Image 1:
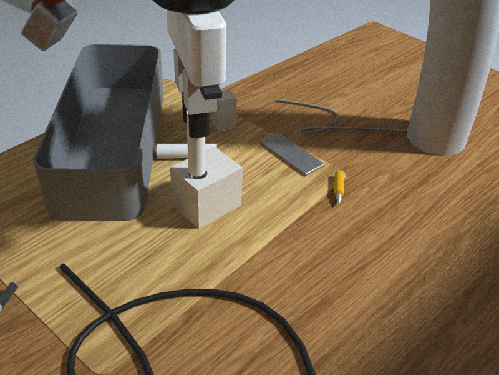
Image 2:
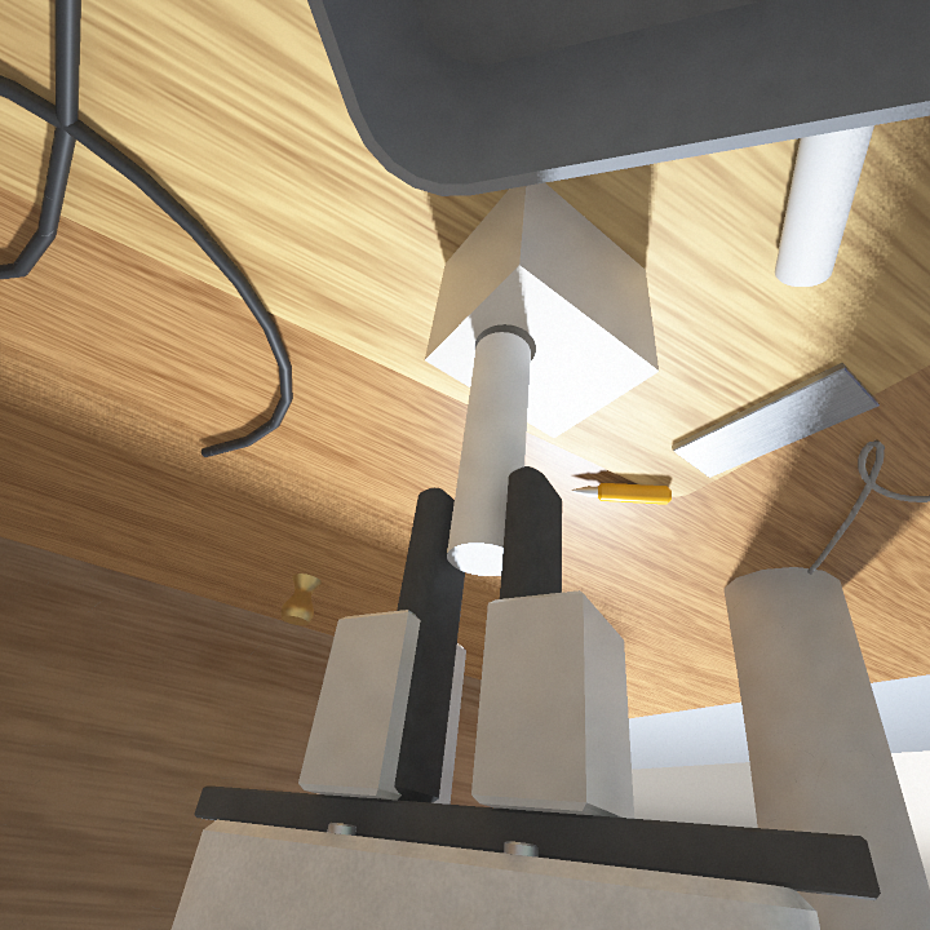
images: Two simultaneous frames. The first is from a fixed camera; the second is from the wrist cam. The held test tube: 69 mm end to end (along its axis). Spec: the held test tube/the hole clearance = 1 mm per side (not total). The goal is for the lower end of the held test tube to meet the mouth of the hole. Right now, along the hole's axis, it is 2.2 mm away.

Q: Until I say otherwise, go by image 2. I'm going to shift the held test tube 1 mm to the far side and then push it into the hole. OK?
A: Yes. It's already straight, so go ahead.
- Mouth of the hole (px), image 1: (197, 173)
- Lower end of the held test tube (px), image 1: (196, 171)
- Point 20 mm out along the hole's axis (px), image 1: (197, 156)
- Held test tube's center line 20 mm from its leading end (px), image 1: (196, 155)
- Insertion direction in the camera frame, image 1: [-0.04, 0.76, 0.65]
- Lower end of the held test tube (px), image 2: (503, 351)
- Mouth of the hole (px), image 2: (505, 348)
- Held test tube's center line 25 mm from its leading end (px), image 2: (497, 414)
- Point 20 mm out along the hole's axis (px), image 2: (500, 397)
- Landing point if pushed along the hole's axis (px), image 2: (503, 346)
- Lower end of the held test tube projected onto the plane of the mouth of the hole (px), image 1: (196, 173)
